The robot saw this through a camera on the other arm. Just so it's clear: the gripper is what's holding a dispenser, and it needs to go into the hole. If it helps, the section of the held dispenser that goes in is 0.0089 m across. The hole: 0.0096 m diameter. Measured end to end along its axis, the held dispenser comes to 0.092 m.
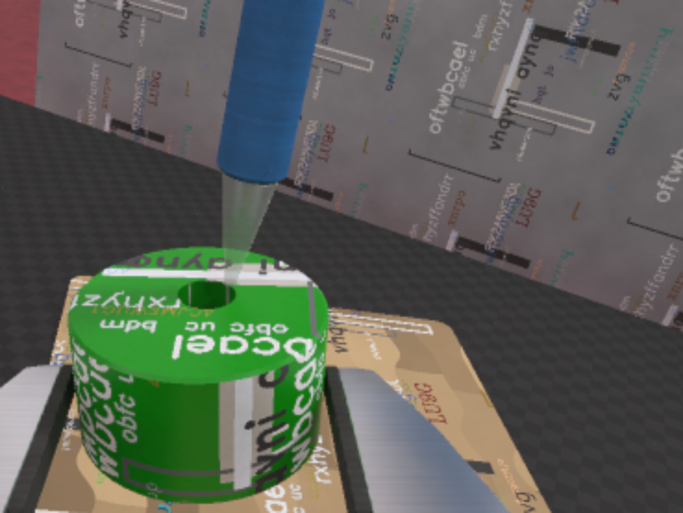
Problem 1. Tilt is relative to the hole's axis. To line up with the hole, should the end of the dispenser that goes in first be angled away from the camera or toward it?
away
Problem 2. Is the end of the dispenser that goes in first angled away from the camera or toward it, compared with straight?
toward
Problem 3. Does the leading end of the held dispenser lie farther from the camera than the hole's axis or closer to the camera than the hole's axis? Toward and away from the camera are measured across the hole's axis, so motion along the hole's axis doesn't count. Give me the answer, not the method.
farther
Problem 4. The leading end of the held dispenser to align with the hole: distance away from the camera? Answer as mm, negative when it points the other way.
-2.6
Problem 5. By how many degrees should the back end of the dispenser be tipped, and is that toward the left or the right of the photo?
9.8°, toward the left.
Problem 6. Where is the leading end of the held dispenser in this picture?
(229, 284)
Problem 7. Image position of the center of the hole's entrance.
(206, 294)
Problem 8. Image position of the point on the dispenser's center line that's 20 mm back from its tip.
(251, 170)
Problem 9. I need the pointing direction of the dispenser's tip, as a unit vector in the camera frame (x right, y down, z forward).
[-0.16, 0.87, 0.46]
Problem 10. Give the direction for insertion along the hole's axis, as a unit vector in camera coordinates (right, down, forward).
[0.01, 0.87, 0.50]
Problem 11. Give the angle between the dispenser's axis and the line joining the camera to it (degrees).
63.1
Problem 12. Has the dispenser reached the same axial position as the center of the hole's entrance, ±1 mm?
yes
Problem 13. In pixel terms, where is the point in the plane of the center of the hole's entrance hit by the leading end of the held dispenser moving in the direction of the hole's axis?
(229, 286)
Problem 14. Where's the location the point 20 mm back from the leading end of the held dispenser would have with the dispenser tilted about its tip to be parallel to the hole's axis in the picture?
(229, 170)
